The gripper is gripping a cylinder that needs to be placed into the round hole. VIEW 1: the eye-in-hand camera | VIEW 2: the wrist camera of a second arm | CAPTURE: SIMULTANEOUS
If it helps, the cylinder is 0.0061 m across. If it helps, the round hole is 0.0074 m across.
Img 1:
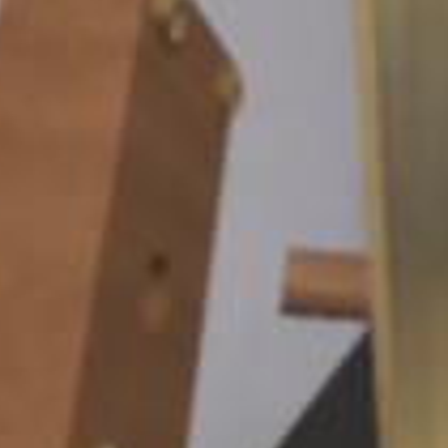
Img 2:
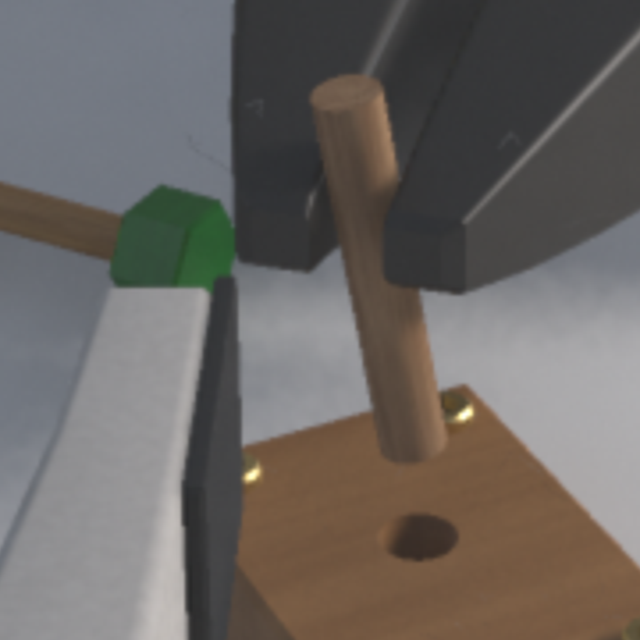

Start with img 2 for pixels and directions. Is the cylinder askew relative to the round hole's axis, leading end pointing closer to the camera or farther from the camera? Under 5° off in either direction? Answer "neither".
neither
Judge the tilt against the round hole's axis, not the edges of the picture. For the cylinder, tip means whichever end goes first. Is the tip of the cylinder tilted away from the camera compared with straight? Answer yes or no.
yes
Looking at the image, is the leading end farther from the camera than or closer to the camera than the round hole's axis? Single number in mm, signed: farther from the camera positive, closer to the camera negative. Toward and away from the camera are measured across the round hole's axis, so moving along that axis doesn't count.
-2
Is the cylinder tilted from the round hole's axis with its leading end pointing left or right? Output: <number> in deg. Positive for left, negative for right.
-9
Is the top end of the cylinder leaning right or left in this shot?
Left.
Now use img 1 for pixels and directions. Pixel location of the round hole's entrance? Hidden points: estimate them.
[157, 295]
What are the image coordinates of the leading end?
[285, 281]
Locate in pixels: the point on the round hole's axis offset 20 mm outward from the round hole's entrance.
[375, 296]
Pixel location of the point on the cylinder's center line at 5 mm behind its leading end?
[339, 285]
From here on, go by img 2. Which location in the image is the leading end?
[413, 443]
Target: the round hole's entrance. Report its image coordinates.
[418, 537]
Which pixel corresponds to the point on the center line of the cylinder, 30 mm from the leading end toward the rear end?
[358, 156]
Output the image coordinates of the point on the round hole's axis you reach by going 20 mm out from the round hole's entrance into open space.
[417, 348]
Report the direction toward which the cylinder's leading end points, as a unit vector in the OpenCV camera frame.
[0.15, 0.90, 0.41]
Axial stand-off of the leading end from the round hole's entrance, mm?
11 mm
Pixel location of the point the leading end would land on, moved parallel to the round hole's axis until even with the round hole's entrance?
[414, 549]
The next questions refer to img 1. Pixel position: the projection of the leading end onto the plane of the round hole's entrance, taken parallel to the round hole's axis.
[163, 281]
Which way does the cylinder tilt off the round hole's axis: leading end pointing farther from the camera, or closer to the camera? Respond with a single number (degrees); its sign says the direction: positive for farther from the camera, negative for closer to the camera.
-8
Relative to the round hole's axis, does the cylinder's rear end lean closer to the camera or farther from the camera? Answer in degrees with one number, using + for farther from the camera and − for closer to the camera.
8
